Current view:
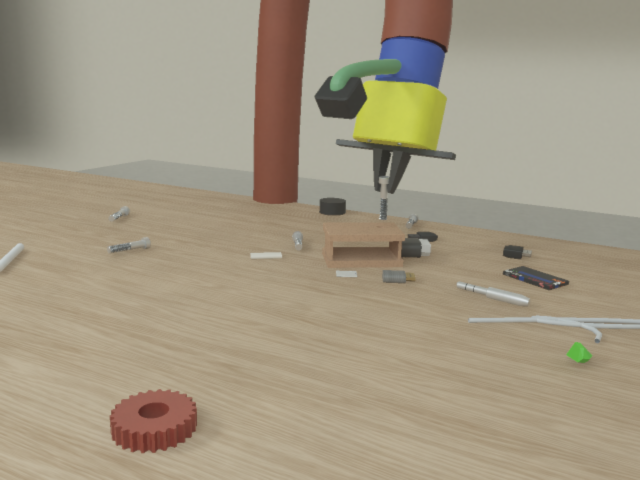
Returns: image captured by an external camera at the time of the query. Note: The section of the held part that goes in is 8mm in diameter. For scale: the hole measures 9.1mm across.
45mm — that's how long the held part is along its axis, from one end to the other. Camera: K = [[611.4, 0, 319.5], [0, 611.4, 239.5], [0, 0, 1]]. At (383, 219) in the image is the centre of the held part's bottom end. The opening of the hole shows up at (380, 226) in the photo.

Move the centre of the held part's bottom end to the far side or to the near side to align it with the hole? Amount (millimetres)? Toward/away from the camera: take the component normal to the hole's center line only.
Can't tell exactly from this view: somewhere between 11 mm to the near side and 7 mm to the far side. A closer look or another angle would help.
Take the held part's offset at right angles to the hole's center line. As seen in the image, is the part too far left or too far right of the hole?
Too far right
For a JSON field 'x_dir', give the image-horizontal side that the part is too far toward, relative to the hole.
right
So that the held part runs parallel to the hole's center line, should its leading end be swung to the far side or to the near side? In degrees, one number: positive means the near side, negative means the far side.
3
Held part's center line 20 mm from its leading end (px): (384, 200)
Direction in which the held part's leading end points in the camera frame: [-0.01, 0.95, 0.33]
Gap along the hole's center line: 8 mm
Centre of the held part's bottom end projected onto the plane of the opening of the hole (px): (382, 226)
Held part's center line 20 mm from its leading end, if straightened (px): (384, 200)
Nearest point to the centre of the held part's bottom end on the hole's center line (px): (381, 219)
